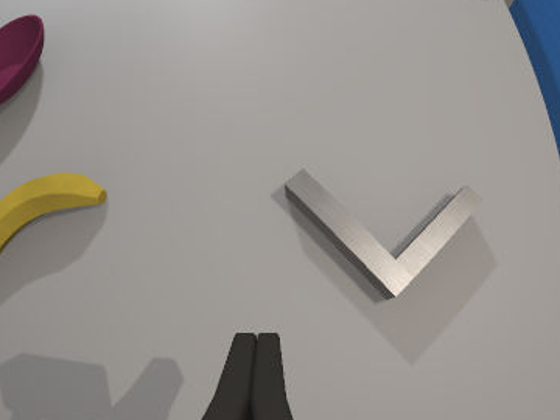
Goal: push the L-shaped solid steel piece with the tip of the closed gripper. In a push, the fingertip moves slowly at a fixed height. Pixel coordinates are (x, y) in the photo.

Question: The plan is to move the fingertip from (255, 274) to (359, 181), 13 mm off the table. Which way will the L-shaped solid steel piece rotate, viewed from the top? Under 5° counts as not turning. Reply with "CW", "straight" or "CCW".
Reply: CW
